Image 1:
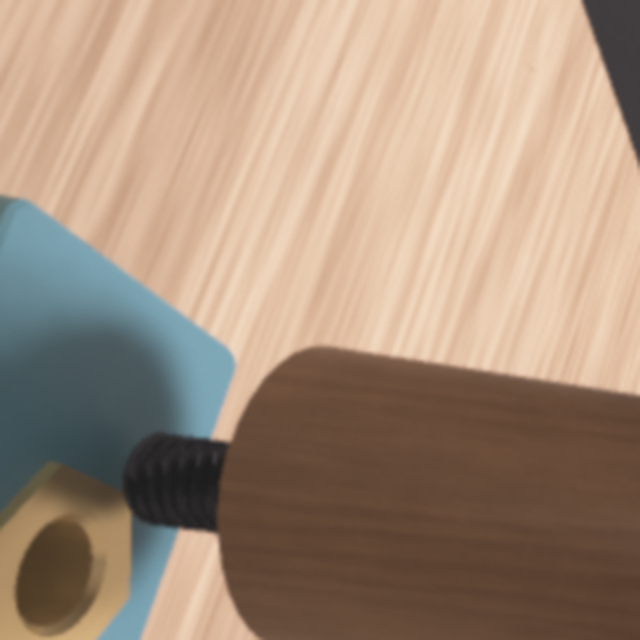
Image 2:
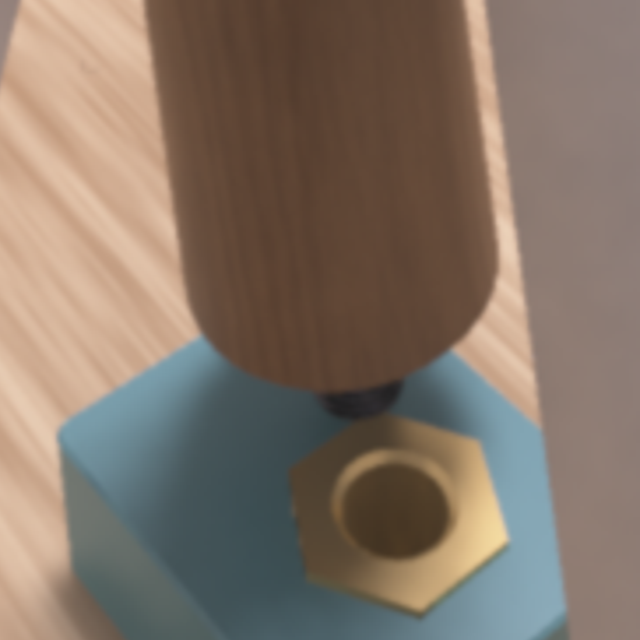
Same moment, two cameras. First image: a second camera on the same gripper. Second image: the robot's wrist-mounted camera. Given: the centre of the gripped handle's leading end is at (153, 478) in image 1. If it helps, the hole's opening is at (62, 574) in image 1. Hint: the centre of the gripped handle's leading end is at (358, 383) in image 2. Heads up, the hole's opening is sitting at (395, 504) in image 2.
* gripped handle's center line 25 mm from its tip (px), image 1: (378, 507)
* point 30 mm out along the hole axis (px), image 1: (355, 637)
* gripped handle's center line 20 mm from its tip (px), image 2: (339, 247)
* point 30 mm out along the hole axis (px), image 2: (402, 287)
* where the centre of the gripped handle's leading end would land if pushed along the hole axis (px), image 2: (358, 396)
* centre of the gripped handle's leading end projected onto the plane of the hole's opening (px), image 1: (137, 475)
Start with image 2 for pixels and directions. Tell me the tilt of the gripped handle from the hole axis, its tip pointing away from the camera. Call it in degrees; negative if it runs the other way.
1
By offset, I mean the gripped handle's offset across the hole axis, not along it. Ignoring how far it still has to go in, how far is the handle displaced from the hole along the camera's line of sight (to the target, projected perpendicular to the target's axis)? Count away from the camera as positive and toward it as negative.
+12.7 mm
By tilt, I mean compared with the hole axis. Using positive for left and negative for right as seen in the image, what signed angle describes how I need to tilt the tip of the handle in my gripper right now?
6°
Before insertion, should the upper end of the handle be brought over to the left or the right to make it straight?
right
